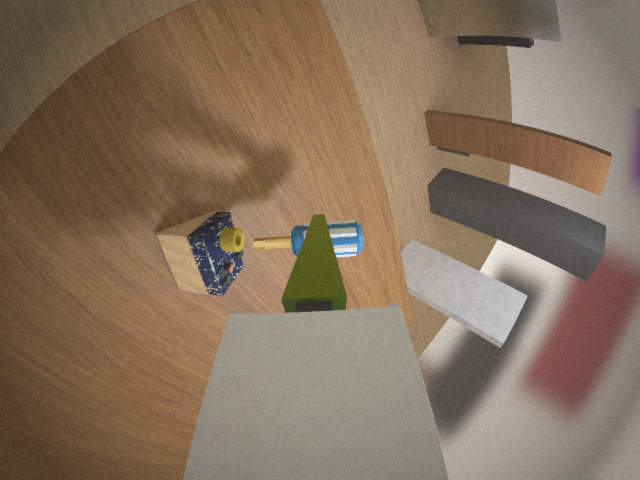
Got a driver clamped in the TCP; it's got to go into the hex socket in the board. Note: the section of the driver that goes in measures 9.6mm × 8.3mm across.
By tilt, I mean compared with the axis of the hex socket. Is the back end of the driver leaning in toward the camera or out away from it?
away
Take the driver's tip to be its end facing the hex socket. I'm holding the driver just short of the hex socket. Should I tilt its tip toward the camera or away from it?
Away from the camera.
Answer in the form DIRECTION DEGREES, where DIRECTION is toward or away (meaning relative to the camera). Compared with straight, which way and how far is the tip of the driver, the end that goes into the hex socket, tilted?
toward 10
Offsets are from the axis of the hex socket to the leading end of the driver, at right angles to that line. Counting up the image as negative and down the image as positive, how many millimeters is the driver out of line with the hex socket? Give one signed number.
+2.9 mm
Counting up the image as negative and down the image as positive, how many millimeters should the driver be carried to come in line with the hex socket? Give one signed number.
-2.9 mm
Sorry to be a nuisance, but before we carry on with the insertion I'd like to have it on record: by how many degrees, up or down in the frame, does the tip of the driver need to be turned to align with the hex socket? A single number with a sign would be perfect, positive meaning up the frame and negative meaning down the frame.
+6°
